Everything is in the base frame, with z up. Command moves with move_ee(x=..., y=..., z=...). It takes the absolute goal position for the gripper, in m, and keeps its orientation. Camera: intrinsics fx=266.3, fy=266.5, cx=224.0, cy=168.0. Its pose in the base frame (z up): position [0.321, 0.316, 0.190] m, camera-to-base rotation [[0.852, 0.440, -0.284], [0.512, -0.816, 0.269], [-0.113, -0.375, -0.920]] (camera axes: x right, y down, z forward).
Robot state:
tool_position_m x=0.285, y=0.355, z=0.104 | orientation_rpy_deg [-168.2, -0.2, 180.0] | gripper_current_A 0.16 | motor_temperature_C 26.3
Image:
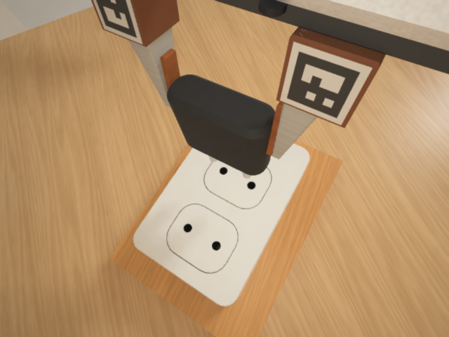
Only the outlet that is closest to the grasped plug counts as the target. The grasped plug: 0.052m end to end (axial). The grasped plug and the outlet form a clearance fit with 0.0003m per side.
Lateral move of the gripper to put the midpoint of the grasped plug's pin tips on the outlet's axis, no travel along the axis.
move_ee(x=0.285, y=0.359, z=0.104)
